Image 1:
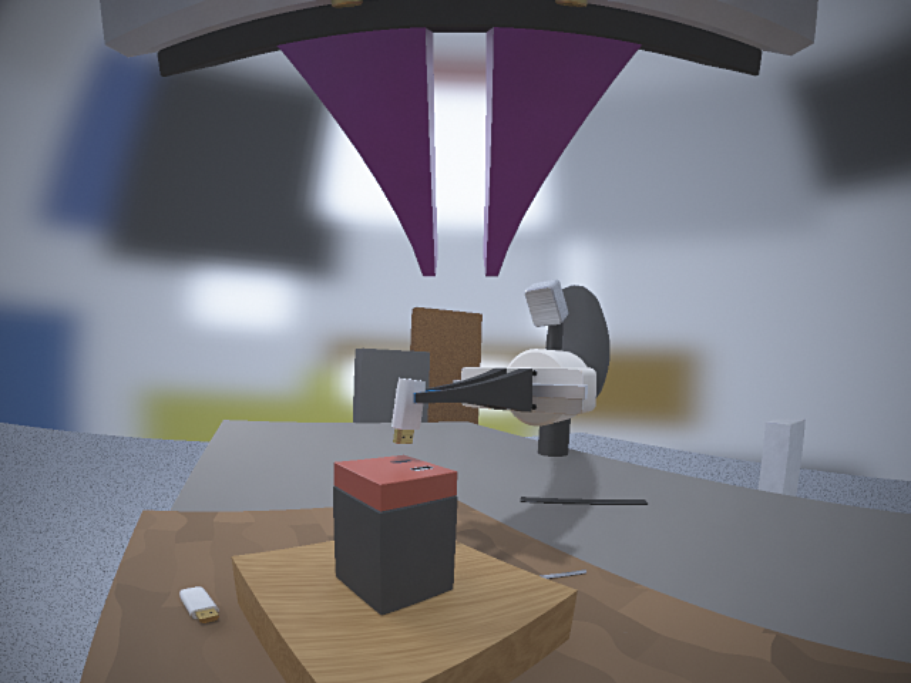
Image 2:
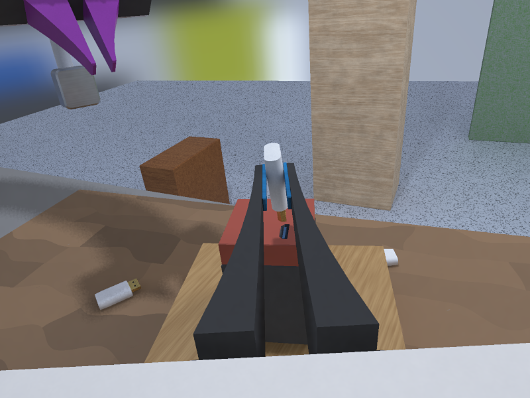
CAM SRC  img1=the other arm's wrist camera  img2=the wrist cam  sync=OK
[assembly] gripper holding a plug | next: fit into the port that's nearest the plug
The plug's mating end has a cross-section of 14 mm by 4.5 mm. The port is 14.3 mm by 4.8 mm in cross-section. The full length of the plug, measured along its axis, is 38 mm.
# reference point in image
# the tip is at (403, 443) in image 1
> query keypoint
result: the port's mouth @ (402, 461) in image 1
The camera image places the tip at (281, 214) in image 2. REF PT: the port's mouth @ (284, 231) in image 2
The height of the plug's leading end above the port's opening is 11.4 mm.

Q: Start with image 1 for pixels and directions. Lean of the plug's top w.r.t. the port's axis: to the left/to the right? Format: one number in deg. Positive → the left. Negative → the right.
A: -6
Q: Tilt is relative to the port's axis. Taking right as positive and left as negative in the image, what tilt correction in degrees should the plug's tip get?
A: 6°
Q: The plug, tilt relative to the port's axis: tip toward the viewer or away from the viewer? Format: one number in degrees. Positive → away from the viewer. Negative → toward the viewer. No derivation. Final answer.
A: -1
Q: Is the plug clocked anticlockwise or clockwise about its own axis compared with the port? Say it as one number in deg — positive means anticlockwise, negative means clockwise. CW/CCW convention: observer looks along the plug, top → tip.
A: 9
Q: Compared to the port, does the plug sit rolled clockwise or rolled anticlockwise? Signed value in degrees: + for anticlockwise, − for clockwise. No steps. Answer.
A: 9
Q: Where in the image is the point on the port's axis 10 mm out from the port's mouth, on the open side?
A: (402, 445)
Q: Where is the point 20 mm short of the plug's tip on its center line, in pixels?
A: (408, 410)
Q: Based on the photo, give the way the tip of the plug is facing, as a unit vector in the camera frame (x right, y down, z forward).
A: [-0.14, 0.99, -0.08]
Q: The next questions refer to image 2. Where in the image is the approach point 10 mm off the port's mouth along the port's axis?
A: (283, 216)
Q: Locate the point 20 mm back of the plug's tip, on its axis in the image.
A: (276, 183)
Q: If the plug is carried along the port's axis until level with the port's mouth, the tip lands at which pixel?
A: (283, 231)
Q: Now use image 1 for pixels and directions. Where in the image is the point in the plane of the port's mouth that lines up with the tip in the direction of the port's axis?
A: (403, 461)
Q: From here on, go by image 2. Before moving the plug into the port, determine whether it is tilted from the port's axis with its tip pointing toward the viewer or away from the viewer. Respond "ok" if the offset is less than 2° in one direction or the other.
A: Away
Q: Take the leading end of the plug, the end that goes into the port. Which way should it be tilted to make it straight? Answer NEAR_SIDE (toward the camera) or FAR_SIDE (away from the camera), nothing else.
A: NEAR_SIDE
